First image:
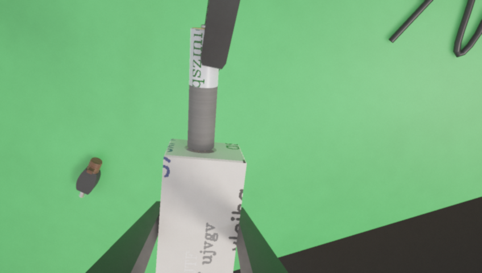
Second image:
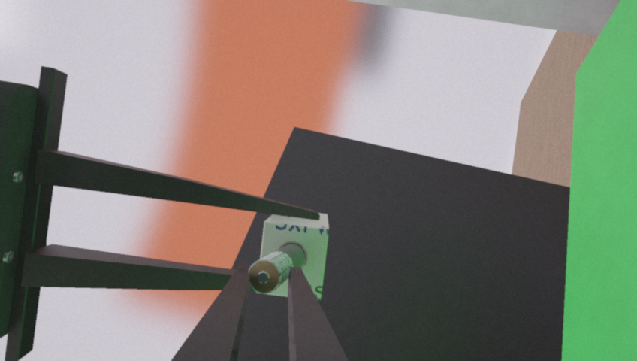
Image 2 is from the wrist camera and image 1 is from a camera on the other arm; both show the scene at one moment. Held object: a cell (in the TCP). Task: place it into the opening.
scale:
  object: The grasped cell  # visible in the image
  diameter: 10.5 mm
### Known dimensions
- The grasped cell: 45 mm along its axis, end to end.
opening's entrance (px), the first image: [200, 148]
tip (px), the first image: [200, 146]
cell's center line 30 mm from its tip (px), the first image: [204, 69]
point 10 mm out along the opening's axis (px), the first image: [202, 123]
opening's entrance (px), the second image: [292, 256]
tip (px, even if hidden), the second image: [292, 257]
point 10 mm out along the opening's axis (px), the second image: [290, 261]
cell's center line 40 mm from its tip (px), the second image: [267, 274]
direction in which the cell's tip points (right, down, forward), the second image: [0.15, 0.03, 0.99]
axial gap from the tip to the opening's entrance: 0.8 mm
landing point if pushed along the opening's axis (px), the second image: [292, 256]
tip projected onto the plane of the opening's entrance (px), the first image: [200, 148]
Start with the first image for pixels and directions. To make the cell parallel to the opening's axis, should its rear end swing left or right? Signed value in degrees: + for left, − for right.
-3
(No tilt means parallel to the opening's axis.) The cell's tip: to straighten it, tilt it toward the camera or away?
Toward, by 8°.
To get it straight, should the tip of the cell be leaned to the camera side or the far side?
Lean it 8° to the camera side.
